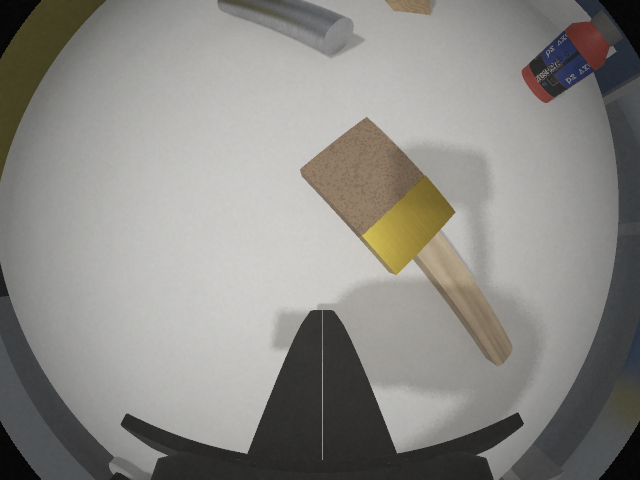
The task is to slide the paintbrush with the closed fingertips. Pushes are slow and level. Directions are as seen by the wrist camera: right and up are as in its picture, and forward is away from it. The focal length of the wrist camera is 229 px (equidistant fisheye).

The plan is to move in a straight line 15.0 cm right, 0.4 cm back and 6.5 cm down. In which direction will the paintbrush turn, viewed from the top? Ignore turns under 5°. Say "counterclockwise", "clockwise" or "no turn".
no turn
